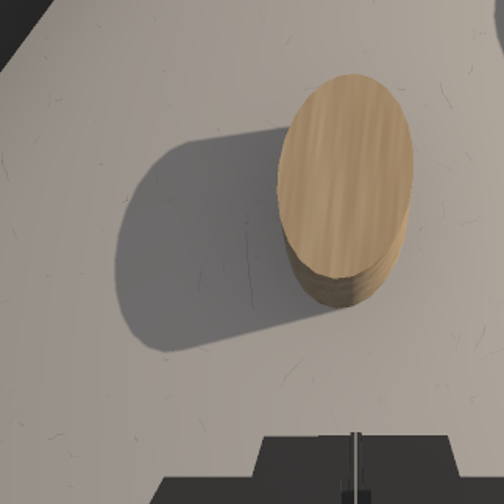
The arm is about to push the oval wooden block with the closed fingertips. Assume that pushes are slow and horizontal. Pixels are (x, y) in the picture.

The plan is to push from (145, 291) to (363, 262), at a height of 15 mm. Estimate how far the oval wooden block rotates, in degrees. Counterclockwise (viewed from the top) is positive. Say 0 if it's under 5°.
45
